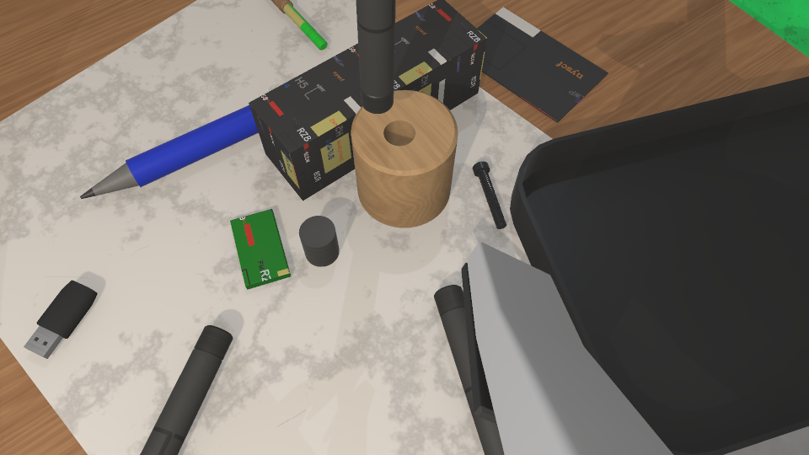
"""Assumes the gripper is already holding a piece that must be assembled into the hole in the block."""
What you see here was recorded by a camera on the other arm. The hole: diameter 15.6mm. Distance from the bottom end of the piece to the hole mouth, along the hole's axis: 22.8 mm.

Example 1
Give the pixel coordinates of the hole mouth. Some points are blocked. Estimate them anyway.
(399, 133)
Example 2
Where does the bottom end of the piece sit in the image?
(377, 102)
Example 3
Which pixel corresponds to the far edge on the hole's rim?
(399, 120)
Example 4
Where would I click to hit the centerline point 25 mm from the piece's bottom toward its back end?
(376, 64)
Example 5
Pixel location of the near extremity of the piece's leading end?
(377, 113)
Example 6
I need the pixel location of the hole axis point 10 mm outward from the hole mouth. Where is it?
(399, 120)
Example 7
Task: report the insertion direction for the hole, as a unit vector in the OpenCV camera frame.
[-0.01, 0.48, 0.88]
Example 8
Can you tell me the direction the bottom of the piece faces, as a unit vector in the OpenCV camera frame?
[-0.03, 0.45, 0.89]
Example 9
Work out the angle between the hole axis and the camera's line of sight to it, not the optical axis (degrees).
37
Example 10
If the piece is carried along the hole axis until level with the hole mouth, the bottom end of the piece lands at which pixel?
(378, 132)
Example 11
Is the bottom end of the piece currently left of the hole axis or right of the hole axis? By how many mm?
10.1 mm left
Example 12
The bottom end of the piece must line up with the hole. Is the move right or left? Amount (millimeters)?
10.1 mm right
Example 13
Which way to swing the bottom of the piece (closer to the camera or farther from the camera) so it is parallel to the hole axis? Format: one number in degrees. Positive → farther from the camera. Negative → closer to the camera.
-1
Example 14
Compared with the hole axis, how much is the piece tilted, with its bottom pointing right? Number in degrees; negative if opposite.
-1
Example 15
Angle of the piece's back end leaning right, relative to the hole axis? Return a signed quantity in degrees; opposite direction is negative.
1
